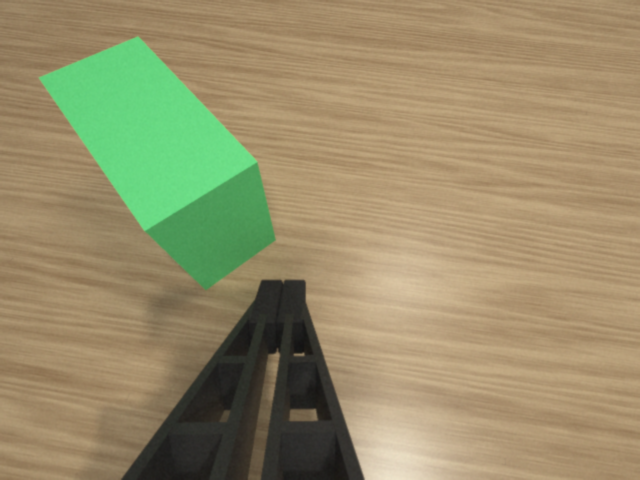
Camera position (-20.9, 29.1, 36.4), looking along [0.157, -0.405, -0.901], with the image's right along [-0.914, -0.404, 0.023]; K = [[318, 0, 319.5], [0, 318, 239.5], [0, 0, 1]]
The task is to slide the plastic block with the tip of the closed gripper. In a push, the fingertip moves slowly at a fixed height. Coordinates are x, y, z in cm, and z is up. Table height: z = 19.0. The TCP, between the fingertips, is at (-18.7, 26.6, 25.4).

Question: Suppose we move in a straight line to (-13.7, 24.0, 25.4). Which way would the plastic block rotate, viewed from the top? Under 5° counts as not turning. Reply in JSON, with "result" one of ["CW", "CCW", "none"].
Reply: {"result": "none"}
